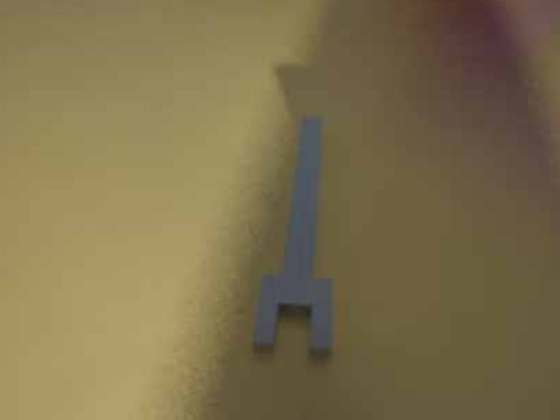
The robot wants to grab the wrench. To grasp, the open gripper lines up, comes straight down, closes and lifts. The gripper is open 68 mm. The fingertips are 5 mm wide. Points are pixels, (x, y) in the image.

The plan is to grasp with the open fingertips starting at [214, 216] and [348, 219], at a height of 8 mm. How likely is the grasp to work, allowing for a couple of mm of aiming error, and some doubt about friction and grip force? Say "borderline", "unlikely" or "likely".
borderline
